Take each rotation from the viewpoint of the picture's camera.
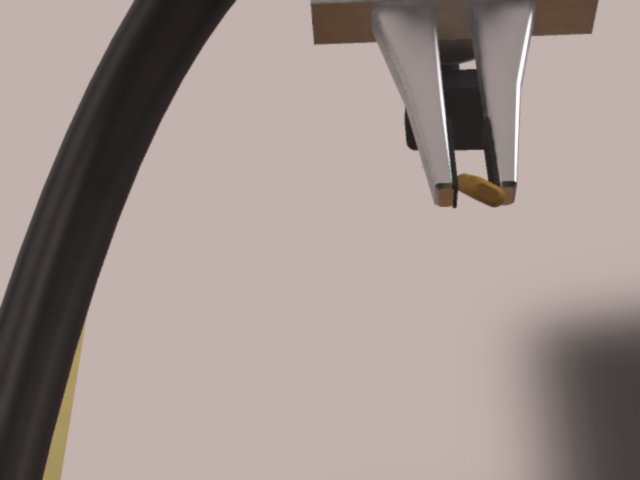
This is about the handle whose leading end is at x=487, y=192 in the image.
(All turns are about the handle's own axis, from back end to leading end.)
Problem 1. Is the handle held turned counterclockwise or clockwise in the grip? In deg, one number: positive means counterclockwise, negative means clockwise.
-30

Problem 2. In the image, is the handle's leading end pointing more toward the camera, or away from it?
toward

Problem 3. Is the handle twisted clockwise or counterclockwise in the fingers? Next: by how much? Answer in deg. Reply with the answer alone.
30° clockwise
